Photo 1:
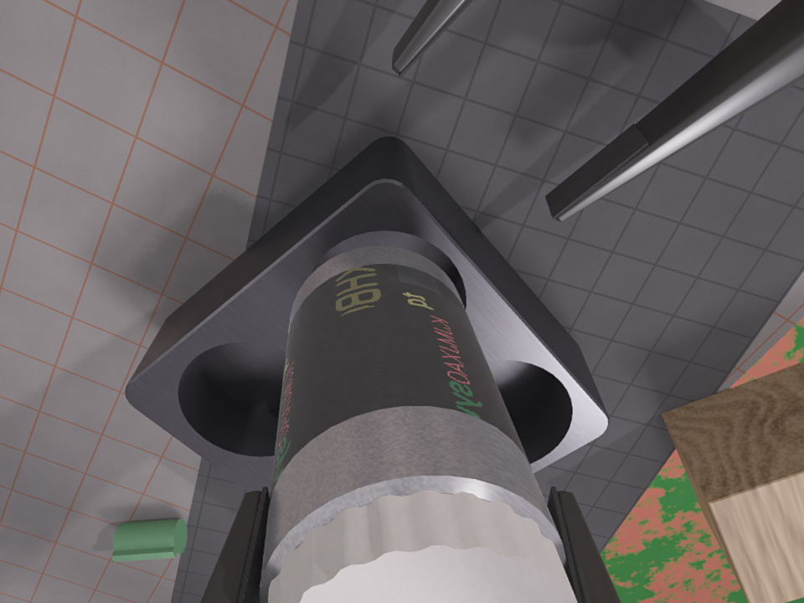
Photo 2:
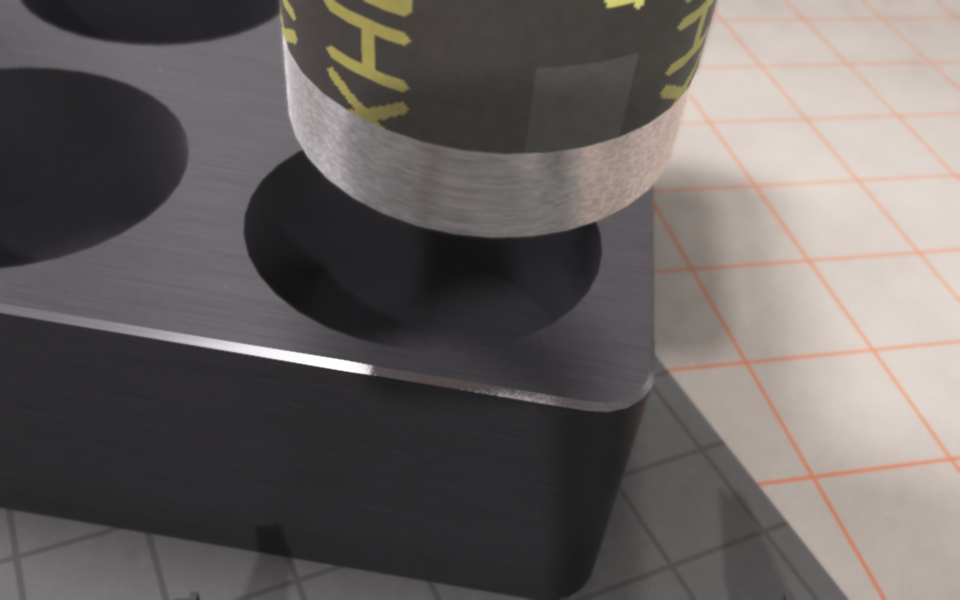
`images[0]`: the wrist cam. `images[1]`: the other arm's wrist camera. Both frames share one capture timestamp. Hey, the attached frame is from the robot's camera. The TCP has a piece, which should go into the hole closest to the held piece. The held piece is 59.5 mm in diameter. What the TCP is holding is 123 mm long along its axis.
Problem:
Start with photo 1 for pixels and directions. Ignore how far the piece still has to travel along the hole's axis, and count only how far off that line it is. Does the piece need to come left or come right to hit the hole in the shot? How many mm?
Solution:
Right, 3 mm

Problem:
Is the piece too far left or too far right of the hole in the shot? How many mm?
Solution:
Left, 3 mm

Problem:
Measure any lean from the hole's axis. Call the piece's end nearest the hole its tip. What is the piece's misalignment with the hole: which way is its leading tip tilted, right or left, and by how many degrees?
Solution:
Left, 6 degrees

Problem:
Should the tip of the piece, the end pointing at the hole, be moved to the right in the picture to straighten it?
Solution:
Yes

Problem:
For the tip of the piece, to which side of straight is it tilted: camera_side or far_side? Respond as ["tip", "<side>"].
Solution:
["tip", "far_side"]

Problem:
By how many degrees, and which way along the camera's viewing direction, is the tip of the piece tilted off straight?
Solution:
4° away from the camera

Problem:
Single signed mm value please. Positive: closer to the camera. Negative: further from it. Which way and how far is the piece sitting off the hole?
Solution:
8

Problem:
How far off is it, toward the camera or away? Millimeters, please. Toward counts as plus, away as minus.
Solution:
+8 mm

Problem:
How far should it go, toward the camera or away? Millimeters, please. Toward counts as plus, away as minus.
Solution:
-8 mm
